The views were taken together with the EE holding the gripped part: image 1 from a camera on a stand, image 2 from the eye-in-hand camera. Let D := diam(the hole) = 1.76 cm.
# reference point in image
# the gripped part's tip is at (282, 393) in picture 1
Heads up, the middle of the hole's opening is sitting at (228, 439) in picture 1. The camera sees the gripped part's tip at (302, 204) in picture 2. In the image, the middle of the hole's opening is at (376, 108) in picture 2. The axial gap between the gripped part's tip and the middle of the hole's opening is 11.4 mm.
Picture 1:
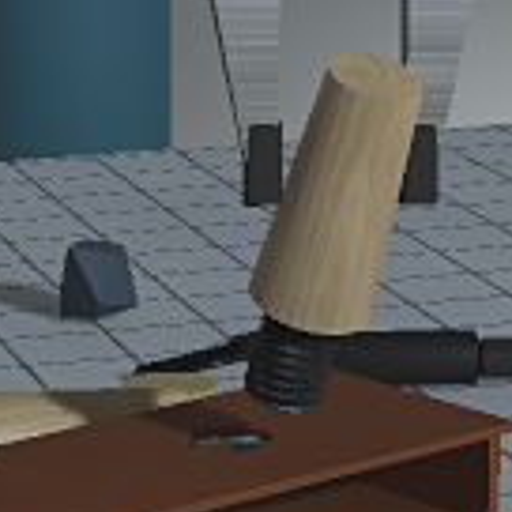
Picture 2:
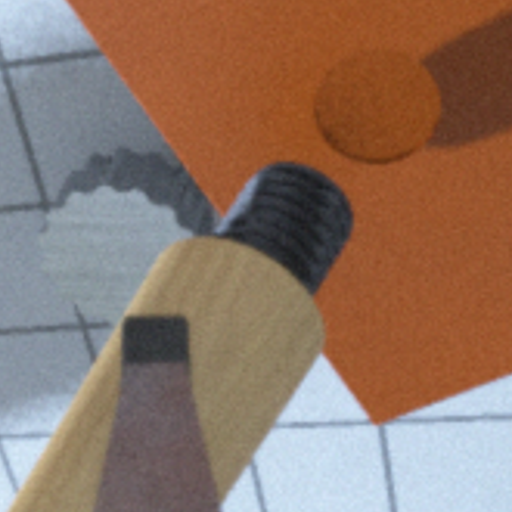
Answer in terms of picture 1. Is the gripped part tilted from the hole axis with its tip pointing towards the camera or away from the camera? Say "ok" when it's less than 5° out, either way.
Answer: away
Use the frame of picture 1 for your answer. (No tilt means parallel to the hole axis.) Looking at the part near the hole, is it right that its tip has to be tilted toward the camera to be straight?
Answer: Yes
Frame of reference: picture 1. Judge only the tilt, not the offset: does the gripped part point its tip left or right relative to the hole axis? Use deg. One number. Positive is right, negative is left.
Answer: -14.4
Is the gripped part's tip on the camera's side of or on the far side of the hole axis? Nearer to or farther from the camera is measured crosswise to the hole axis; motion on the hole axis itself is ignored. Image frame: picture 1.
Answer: camera's side
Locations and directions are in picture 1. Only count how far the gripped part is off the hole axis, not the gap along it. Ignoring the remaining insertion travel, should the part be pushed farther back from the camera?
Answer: Yes.
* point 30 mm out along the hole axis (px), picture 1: (226, 290)
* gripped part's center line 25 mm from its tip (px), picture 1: (314, 283)
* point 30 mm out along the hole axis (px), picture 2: (365, 216)
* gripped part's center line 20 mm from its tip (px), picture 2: (240, 302)
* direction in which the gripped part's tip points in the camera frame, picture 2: [0.45, -0.68, 0.58]
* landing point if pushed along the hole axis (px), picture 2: (310, 165)
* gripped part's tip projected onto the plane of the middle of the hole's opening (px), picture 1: (282, 449)
